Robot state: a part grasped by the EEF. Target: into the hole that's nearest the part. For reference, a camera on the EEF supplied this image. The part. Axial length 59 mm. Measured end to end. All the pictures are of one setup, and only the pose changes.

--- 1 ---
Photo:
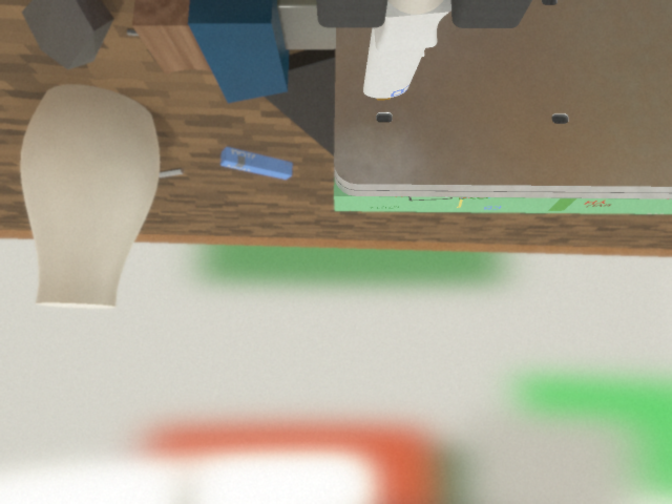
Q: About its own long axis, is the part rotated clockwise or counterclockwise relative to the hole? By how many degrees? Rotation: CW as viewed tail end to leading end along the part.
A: counterclockwise, 5 degrees
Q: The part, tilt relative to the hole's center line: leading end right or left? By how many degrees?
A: left, 2 degrees
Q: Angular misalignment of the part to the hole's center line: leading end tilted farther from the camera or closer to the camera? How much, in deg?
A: farther, 12 degrees
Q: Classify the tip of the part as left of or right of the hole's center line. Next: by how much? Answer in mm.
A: left, 1.2 mm
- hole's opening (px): (384, 117)

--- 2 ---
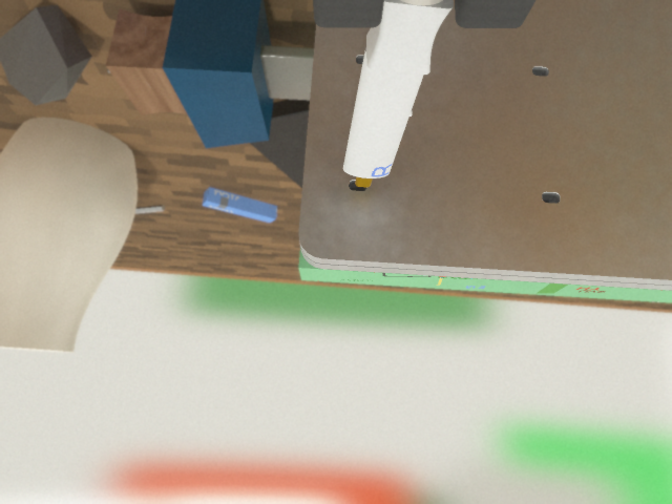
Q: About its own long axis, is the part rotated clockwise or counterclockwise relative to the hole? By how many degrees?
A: counterclockwise, 1 degree
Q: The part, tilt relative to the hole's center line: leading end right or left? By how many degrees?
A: left, 2 degrees
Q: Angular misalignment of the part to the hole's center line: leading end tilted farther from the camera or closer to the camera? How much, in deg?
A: closer, 11 degrees
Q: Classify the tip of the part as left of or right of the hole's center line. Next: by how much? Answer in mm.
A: right, 1.0 mm
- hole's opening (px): (358, 185)

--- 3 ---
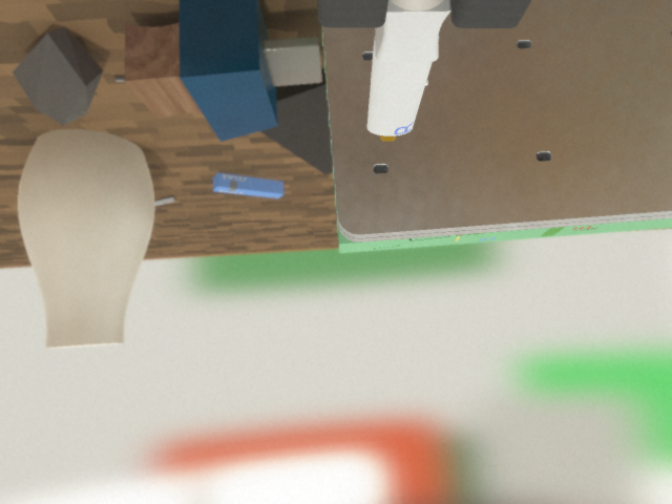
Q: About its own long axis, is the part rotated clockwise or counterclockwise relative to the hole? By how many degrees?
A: clockwise, 5 degrees
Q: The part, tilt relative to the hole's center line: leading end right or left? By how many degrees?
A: right, 1 degree
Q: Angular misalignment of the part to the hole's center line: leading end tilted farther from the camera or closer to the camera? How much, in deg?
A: 0 degrees
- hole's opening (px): (380, 168)

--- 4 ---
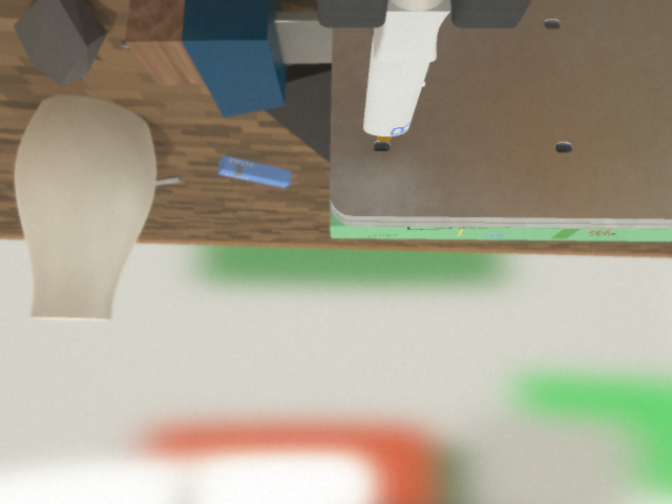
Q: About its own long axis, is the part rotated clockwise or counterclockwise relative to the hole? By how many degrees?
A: 0 degrees
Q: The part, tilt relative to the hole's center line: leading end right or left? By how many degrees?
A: 0 degrees
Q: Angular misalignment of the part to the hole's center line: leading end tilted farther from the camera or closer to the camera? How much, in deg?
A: 0 degrees
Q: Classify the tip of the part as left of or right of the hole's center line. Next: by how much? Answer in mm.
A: 0.0 mm
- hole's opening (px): (381, 146)

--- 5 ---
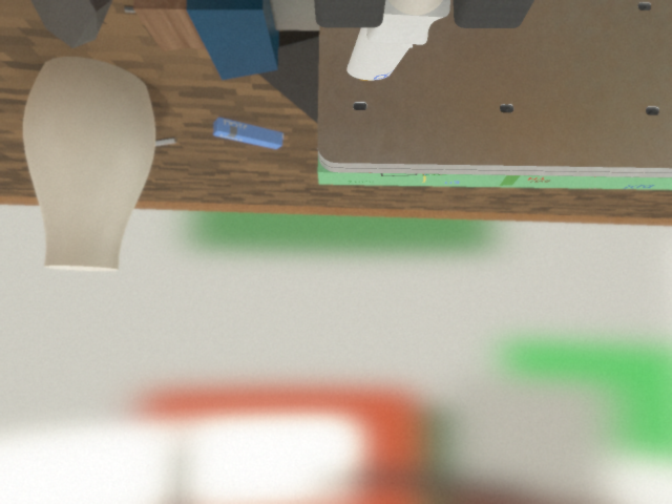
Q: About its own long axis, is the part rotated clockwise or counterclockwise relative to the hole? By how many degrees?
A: 0 degrees
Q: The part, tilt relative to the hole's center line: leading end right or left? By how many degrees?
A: left, 6 degrees
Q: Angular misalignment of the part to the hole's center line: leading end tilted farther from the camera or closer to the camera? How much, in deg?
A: farther, 13 degrees
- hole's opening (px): (360, 106)

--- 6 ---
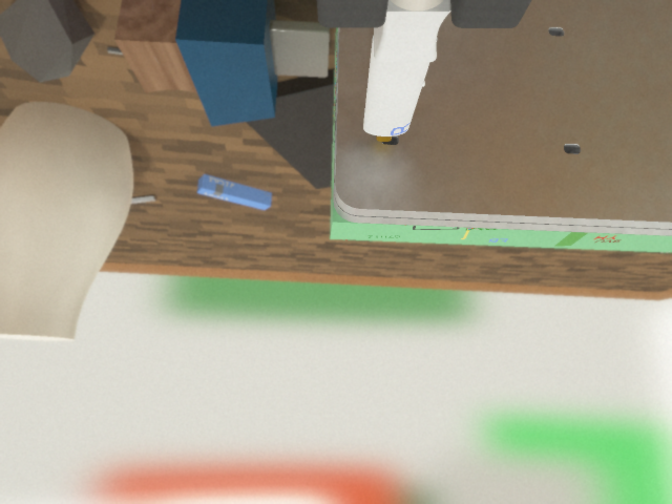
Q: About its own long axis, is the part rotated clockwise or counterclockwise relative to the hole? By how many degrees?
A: counterclockwise, 1 degree
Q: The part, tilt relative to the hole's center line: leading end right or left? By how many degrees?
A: right, 2 degrees
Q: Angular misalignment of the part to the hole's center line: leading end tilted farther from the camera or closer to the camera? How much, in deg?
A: farther, 6 degrees
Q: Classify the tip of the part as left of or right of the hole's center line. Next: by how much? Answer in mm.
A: left, 1.6 mm
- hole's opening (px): (390, 139)
